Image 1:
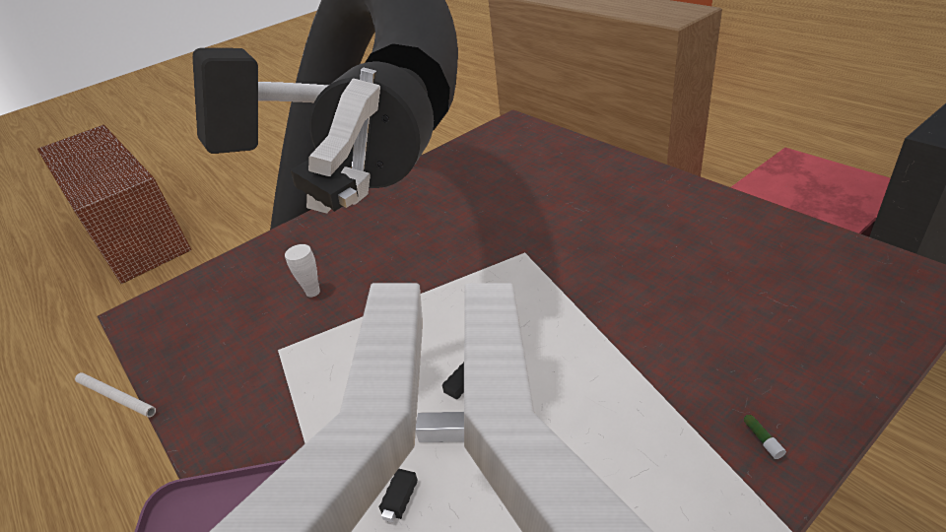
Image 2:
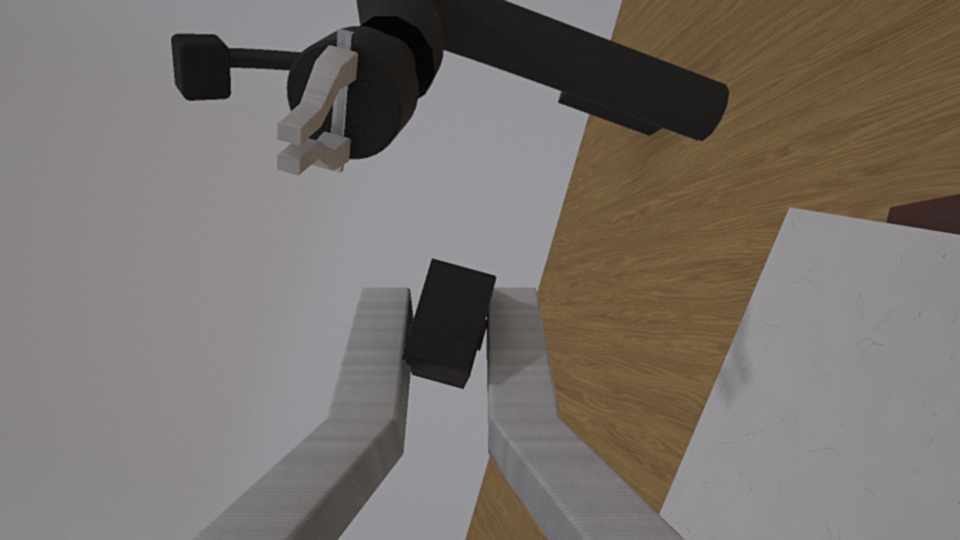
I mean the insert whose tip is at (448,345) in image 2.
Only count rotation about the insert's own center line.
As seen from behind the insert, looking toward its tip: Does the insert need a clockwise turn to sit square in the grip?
No
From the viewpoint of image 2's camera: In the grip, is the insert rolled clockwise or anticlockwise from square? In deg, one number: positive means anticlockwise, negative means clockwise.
-15.1
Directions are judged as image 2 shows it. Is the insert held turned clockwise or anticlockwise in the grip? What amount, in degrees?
Clockwise, 15.1 degrees
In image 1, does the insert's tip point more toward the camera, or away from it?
Toward
